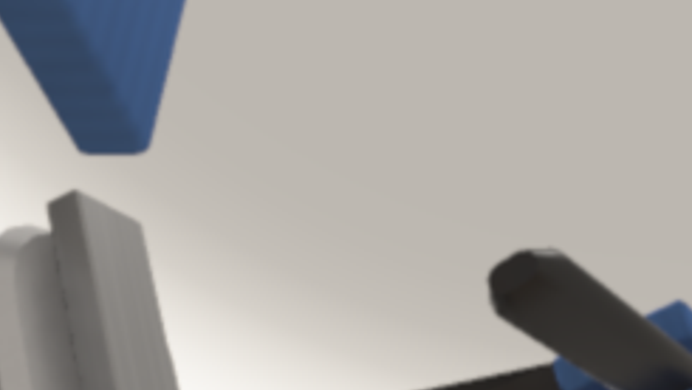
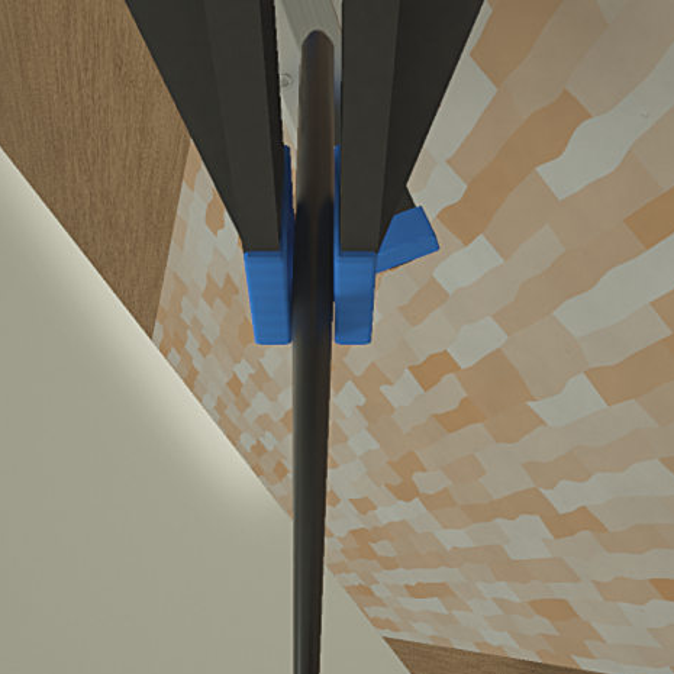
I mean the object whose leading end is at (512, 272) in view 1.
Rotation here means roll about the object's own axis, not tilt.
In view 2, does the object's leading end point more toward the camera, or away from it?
Away
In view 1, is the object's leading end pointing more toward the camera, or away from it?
Toward
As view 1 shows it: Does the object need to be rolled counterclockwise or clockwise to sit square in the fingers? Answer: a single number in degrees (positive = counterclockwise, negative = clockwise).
-6.9
